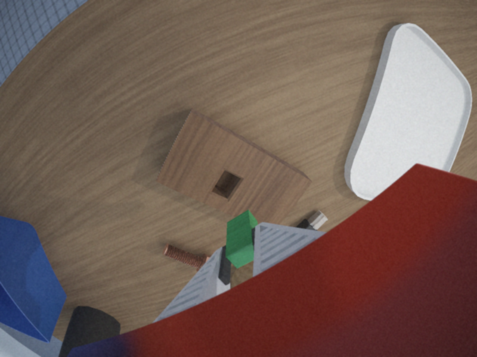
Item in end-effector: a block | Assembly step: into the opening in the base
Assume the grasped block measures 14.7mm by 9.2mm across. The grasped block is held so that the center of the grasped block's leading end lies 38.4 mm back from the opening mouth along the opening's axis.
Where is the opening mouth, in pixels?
(226, 185)
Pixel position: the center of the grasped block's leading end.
(242, 221)
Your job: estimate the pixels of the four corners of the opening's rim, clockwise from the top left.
(224, 171), (241, 179), (227, 199), (211, 192)
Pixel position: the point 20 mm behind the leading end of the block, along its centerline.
(243, 241)
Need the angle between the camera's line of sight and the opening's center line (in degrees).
28
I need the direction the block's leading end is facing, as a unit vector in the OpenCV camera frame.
[-0.03, -0.37, 0.93]
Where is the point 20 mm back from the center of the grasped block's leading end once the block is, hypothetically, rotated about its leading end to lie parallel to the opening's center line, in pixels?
(248, 243)
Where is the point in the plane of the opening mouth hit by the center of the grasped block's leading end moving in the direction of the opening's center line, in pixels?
(233, 189)
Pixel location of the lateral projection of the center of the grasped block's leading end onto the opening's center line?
(232, 216)
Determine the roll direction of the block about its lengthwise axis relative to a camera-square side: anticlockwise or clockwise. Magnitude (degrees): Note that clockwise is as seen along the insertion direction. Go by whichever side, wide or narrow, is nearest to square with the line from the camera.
31° anticlockwise
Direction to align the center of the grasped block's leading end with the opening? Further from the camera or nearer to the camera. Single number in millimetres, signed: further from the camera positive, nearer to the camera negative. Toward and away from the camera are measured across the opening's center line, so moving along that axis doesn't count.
-4.4
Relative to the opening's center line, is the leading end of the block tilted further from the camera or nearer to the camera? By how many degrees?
6° further
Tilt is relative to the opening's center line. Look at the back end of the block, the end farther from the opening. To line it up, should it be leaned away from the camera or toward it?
Away
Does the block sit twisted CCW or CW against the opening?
It sits twisted 24° CW.
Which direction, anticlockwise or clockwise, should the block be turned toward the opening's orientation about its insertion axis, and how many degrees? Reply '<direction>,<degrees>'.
anticlockwise,24
